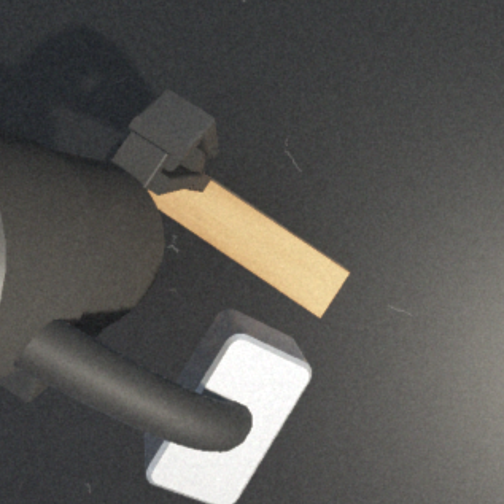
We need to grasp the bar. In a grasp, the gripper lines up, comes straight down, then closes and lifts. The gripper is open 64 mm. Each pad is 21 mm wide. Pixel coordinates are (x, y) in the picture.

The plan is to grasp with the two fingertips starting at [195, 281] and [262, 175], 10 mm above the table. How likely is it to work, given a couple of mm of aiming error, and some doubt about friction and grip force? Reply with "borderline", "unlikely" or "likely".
likely
